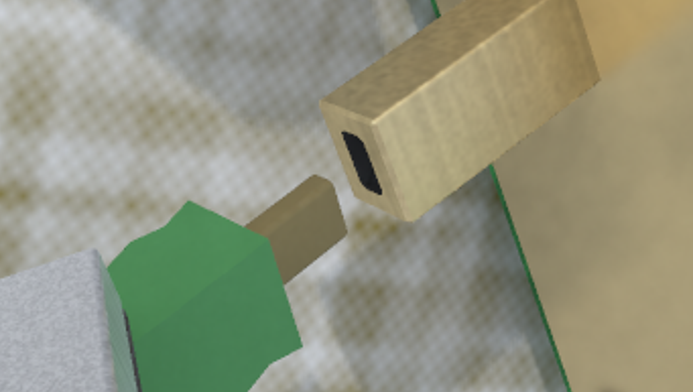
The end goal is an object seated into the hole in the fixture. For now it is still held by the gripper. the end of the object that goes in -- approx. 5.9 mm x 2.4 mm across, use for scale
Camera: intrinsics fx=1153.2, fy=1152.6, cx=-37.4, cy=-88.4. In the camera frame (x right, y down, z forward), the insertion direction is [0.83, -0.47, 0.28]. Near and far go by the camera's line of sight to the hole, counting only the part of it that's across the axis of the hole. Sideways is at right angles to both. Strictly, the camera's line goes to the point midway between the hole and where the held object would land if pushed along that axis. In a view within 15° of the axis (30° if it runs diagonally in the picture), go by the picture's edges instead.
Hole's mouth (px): [362, 163]
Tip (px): [330, 204]
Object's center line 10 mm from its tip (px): [247, 268]
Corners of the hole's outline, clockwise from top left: [339, 128], [361, 137], [384, 197], [362, 187]
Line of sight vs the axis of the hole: 64 deg
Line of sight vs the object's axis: 60 deg
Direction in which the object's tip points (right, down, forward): [0.81, -0.43, 0.40]
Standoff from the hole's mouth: 4.3 mm
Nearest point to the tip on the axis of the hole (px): [324, 189]
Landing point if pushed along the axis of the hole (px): [367, 177]
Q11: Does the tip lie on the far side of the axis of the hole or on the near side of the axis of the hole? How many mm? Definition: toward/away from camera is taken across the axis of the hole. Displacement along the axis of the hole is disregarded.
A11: 1.0 mm to the far side
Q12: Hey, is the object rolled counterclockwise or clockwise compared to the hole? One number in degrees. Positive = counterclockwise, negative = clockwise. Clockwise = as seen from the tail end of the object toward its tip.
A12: -3
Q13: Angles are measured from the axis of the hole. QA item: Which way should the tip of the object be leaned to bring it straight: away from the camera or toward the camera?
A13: The tip should be leaned 7° toward the camera.
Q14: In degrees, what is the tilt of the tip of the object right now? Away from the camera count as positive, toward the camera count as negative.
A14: +7°
